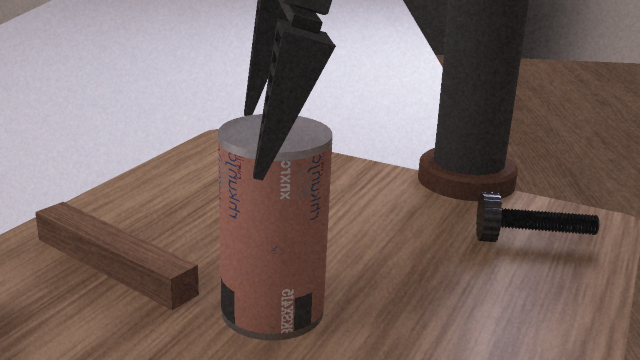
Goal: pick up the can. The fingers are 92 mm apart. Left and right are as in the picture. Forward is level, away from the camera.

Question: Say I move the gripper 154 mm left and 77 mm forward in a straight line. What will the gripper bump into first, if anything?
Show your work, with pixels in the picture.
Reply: Path of the gripper's tip: (252, 143) to (29, 93)
Height above the table: 118 mm to 118 mm
Nothing is in the way.
Answer: Nothing
